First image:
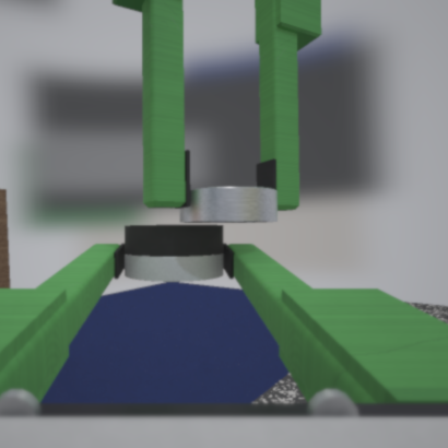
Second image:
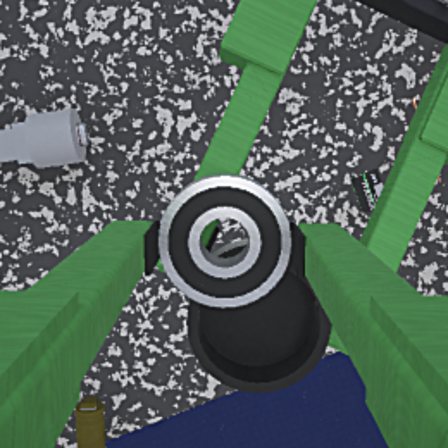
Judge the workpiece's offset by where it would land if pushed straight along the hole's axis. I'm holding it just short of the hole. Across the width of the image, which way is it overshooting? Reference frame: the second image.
To the left.
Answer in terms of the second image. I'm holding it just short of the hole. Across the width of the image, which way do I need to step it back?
To the right.
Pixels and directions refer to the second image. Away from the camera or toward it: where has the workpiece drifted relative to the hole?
Toward it
